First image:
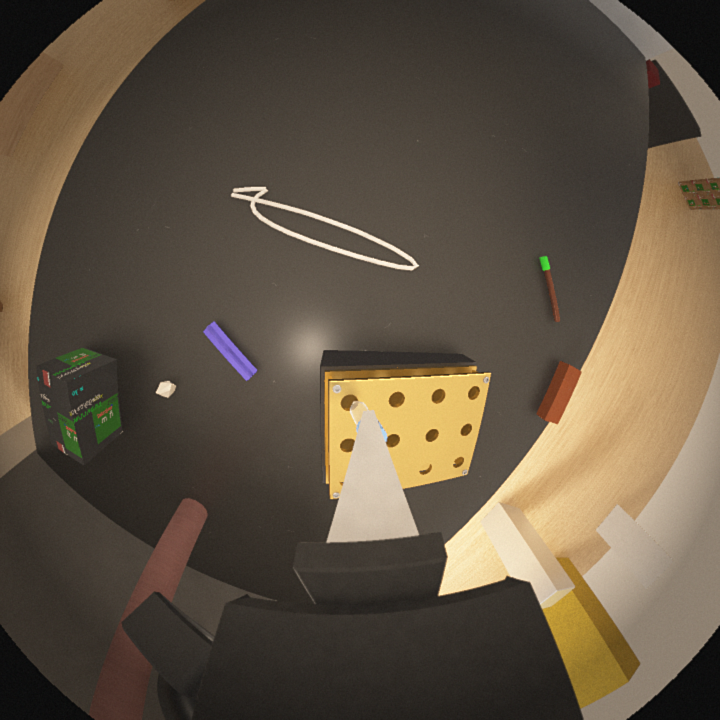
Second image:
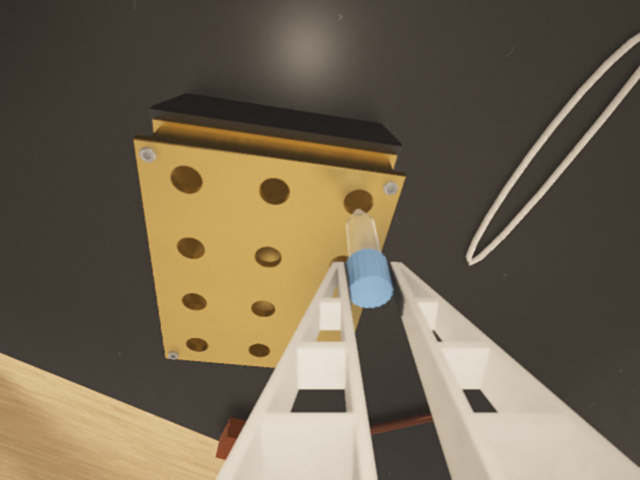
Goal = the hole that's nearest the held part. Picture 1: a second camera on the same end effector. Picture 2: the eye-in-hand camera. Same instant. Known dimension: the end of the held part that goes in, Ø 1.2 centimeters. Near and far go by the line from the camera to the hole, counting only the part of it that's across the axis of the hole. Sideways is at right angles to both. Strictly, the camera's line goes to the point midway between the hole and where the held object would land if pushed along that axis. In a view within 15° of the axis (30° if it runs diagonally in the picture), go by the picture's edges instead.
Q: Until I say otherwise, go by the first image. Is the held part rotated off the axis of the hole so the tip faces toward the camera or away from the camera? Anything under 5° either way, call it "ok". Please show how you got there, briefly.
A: Tip at [354, 403]
10 mm back along its center line: [358, 409]
If it were straight, that would be at [358, 408]
The difference has a component of 0.1 px away from the camera
At about 1.26 px/mm, that's 0.1 / 1.26 = 0.1 mm
Its back end leans asin(0.1 / 10) = 1° that way, so its tip points toward the camera
Final answer: ok
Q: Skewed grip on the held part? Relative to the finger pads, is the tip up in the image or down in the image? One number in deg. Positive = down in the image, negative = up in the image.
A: 0
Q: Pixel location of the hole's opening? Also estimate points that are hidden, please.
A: [349, 402]
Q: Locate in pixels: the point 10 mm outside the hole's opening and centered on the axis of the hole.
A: [352, 408]
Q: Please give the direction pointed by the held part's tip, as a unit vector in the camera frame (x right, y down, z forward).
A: [-0.24, -0.28, 0.93]
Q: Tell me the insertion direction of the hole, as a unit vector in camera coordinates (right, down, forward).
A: [-0.25, -0.27, 0.93]
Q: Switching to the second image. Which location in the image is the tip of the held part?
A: [358, 211]
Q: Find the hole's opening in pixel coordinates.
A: [358, 202]
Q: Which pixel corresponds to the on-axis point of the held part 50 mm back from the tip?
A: [370, 292]
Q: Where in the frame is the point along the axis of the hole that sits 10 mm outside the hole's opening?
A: [360, 215]
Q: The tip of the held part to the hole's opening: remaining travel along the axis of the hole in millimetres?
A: 2.0 mm
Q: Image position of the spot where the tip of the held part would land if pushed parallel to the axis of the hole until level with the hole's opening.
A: [357, 209]
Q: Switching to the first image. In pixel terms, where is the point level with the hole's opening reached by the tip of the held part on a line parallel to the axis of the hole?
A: [354, 402]
